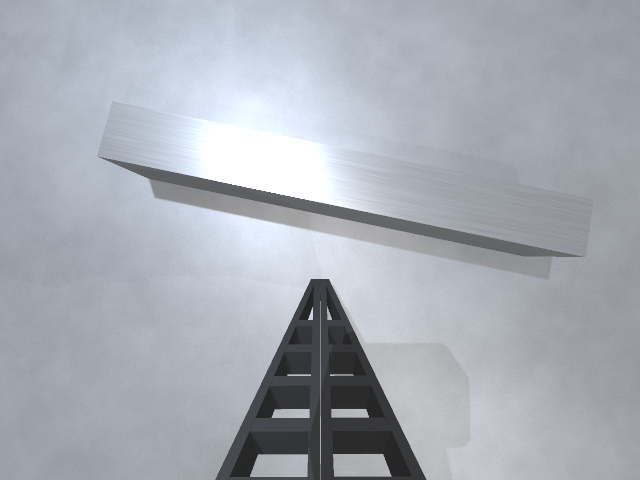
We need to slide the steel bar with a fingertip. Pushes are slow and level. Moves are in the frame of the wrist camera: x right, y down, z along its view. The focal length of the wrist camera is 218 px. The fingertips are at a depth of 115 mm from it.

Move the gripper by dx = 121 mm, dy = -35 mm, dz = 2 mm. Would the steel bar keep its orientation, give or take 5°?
No.

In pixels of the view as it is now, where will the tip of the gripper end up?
[545, 221]

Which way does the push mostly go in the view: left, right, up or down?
right

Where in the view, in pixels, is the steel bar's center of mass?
[340, 187]
